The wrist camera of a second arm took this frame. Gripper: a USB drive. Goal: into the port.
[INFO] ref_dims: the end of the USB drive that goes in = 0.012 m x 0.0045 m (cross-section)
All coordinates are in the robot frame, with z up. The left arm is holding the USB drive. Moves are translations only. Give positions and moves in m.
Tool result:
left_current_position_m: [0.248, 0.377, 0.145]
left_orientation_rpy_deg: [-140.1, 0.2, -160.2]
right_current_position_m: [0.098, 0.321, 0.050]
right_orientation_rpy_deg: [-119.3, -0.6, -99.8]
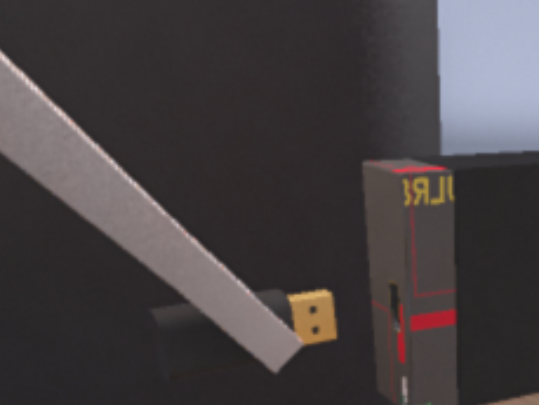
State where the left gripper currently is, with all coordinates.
[0.248, 0.377, 0.145]
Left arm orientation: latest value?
[-140.1, 0.2, -160.2]
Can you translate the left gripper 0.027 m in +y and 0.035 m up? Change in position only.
[0.000, 0.027, 0.035]
